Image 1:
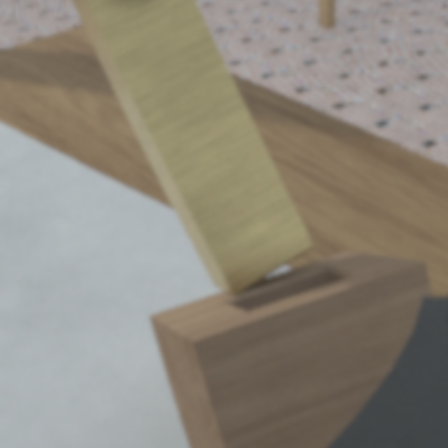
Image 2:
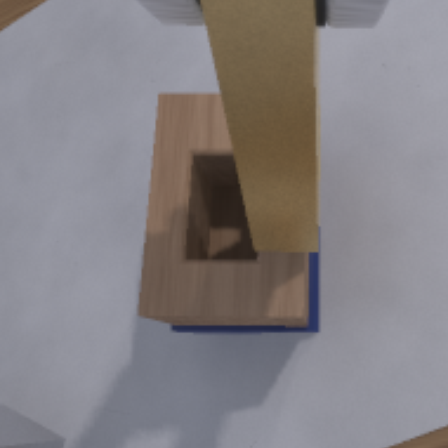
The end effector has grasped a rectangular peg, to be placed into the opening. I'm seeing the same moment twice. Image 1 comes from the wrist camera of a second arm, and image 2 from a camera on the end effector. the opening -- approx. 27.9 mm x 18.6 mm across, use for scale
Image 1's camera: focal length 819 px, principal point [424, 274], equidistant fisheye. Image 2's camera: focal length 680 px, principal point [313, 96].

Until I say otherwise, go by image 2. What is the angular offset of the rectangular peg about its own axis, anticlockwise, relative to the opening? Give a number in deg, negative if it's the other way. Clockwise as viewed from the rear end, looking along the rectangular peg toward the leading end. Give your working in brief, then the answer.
Across its leading end, its midline runs from [262, 206] to [315, 207]
Matched to the opening, that would run from [261, 206] to [315, 206]
So it's rolled about 1° clockwise
=> -1
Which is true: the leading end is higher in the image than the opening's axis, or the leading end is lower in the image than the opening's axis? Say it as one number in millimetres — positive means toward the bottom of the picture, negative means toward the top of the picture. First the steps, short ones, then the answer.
Leading end at [288, 206], opening at [223, 204]
Gap along the axis ≈ 2.9 mm
Pushed straight in, it lands at [289, 209]
Its miss has a component of 4.5 px toward the bottom of the picture
Scale that way ≈ 3.81 px/mm
Offset = 4.5 / 3.81 = 1.2 mm
=> 1.2
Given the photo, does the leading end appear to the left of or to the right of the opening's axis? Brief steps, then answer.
Leading end at [288, 206], opening at [223, 204]
Gap along the axis ≈ 2.9 mm
Pushed straight in, it lands at [289, 209]
Its miss has a component of 66.3 px to the right
Scale that way ≈ 3.84 px/mm
Offset = 66.3 / 3.84 = 17.3 mm
=> Right
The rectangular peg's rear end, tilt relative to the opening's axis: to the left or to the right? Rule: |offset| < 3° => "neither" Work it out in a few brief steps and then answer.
Leading end at [288, 206]
50 mm back along its center line: [278, 94]
If it were straight, that would be at [275, 149]
The difference has a component of 1.3 px to the right
At about 5.23 px/mm, that's 1.3 / 5.23 = 0.2 mm
Its rear end leans asin(0.2 / 50) = 0° that way
=> neither
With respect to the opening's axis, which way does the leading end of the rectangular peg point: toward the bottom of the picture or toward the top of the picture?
Down
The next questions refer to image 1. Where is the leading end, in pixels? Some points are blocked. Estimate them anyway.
[265, 269]
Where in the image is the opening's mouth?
[289, 287]
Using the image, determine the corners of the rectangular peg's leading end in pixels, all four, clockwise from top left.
[220, 288], [291, 246], [310, 249], [236, 294]
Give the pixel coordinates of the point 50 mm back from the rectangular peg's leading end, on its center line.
[179, 98]
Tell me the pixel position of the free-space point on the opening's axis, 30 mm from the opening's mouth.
[260, 168]
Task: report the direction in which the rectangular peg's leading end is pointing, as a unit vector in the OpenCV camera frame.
[0.39, 0.86, 0.33]
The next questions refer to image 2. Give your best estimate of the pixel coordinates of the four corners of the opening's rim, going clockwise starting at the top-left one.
[191, 153], [260, 153], [257, 259], [183, 259]
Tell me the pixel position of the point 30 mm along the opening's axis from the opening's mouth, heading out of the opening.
[204, 175]
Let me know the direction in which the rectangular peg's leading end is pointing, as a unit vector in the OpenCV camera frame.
[0.01, 0.57, 0.82]
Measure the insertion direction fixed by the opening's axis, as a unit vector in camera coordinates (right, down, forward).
[0.02, 0.36, 0.93]
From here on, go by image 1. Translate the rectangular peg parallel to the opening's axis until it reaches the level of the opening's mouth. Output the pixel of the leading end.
[267, 279]
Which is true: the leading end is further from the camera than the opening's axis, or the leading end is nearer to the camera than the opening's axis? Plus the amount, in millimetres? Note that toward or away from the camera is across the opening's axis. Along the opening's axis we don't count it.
Further, 16.6 mm
